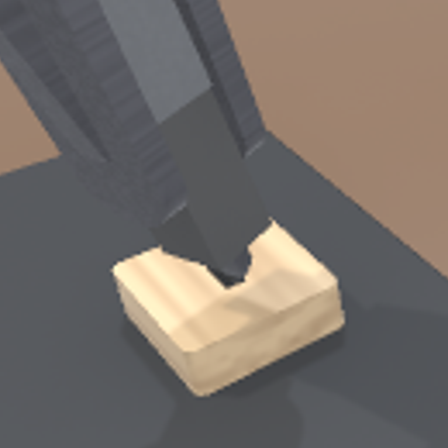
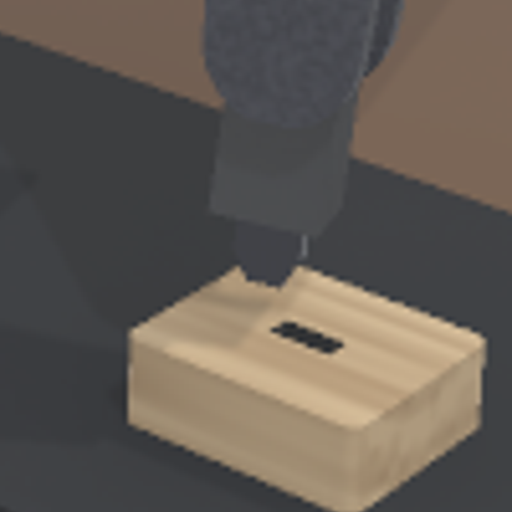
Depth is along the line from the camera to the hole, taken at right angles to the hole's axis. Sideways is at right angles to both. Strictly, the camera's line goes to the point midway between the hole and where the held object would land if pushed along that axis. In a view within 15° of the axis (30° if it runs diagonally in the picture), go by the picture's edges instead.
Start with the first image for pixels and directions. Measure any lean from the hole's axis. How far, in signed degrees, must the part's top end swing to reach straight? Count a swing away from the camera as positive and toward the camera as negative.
+2°
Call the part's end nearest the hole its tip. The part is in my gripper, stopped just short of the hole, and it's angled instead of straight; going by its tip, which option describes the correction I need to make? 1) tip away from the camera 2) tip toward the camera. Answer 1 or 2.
2
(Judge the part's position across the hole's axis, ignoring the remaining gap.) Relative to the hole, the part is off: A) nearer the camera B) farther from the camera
A
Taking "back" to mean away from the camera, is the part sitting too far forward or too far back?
too far forward
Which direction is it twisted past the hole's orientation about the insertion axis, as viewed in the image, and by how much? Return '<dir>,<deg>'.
counterclockwise,20
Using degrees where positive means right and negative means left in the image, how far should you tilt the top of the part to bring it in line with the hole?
9°
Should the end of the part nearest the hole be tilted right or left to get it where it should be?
left
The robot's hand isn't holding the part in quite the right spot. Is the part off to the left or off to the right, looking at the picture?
It's off to the right.
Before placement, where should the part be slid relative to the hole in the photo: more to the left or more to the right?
It should be slid more to the left.
